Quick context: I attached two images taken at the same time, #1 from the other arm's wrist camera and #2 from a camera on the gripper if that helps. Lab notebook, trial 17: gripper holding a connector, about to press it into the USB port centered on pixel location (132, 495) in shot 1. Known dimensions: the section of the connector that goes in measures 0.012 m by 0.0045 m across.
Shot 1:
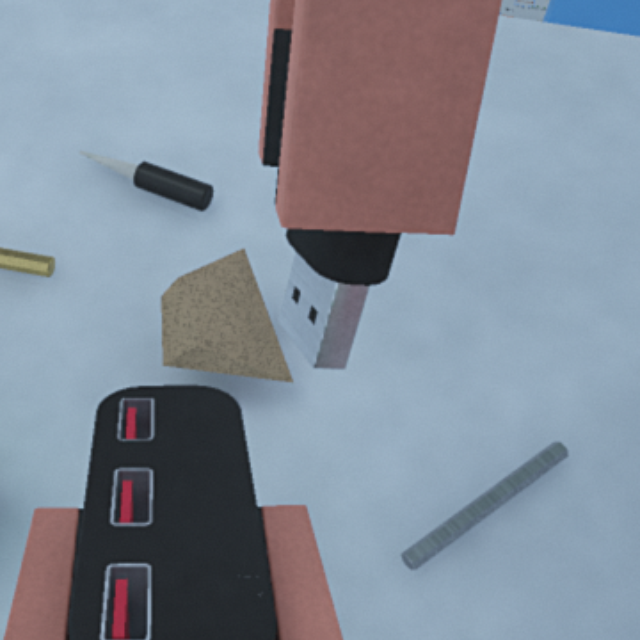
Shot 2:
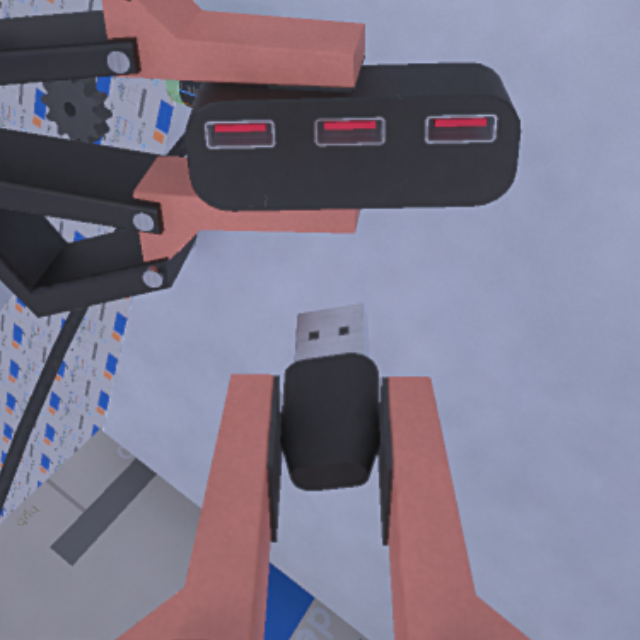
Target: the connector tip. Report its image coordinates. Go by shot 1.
[310, 345]
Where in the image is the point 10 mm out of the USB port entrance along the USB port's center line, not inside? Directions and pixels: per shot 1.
[130, 435]
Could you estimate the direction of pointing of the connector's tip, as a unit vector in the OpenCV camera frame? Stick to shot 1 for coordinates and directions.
[-0.16, 0.90, 0.41]
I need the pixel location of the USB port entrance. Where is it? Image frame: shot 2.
[349, 131]
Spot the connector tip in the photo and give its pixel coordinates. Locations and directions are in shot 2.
[333, 315]
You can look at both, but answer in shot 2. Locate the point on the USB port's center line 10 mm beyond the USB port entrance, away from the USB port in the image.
[351, 157]
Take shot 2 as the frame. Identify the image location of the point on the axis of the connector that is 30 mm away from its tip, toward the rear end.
[329, 471]
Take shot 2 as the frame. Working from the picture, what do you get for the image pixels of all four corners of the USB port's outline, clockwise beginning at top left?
[316, 120], [382, 119], [382, 142], [317, 144]
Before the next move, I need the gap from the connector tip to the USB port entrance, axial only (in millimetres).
25.5 mm
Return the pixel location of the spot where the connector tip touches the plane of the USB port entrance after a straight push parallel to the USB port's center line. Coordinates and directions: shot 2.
[331, 235]
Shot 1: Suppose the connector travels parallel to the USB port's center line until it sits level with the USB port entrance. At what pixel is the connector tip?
[301, 511]
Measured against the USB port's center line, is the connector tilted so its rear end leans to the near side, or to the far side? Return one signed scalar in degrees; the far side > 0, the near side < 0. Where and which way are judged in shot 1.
-1.2
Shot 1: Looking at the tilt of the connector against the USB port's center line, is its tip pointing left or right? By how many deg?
Left, 10.7°
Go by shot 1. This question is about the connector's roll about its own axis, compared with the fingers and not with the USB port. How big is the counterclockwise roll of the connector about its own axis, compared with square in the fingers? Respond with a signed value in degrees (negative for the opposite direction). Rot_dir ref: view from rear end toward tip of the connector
15.8
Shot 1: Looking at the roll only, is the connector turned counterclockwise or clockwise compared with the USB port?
Counterclockwise
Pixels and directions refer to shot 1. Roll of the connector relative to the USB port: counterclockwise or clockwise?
Counterclockwise
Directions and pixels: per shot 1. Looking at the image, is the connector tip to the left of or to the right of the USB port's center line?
Right
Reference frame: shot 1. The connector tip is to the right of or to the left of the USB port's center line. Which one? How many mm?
Right, 23.6 mm
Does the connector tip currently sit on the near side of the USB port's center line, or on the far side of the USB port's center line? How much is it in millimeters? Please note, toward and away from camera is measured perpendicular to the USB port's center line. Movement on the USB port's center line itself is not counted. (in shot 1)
Near side, 2.4 mm
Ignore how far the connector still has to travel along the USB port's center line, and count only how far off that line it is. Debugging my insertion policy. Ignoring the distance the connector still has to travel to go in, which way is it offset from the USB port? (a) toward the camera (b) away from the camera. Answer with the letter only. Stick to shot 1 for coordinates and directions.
a
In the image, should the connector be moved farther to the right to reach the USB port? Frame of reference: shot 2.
Yes
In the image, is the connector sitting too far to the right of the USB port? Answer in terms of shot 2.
No
